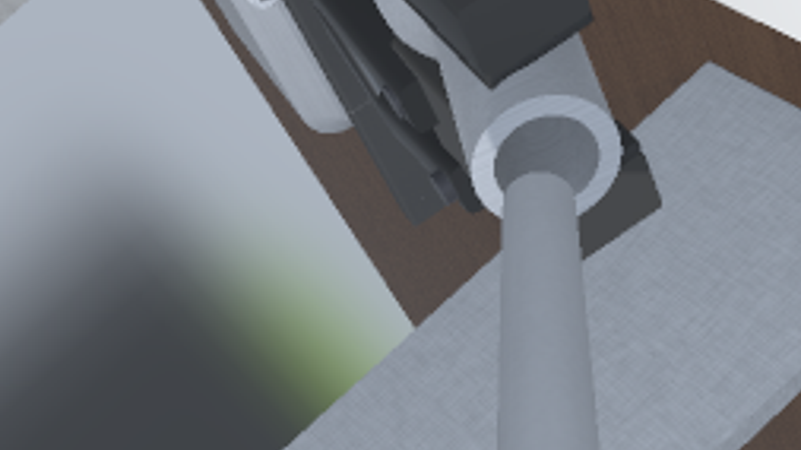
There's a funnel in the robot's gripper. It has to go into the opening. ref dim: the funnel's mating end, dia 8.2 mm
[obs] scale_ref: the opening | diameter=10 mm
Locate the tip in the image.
(539, 202)
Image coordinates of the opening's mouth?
(546, 162)
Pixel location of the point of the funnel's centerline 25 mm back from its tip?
(546, 391)
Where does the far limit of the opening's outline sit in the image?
(560, 204)
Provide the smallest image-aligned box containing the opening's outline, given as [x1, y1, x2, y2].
[493, 115, 599, 207]
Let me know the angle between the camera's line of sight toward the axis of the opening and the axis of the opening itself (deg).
36.2 degrees
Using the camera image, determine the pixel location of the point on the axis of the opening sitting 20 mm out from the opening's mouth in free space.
(592, 298)
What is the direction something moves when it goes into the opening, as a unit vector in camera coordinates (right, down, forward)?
[-0.16, -0.73, 0.67]
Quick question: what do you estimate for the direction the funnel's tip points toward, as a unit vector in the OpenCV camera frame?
[0.01, -0.74, 0.67]
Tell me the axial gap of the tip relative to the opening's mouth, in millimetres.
5.6 mm
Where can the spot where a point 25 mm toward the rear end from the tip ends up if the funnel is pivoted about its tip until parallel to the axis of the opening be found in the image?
(598, 387)
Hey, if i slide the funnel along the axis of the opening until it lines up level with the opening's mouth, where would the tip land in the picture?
(527, 167)
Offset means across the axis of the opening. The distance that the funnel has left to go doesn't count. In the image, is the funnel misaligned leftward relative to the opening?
Yes
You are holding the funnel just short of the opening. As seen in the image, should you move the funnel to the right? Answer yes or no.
Yes
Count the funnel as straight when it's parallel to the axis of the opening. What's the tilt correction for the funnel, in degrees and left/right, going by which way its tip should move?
9.4° left
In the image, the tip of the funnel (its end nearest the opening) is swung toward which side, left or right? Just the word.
right
